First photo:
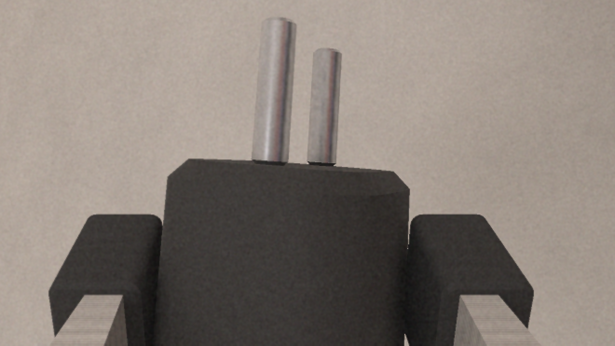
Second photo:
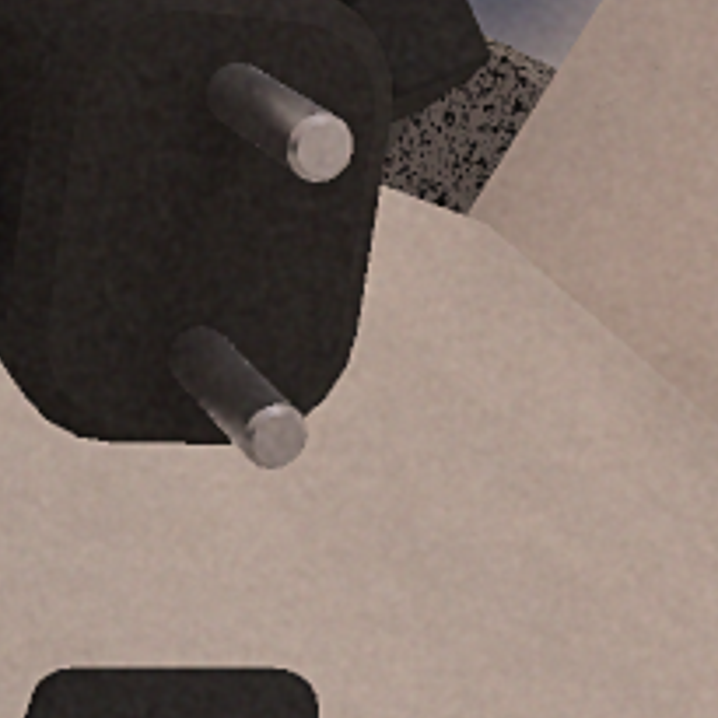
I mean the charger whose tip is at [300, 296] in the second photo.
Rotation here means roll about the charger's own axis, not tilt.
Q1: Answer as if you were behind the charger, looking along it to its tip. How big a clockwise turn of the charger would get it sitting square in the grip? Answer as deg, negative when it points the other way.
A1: +24
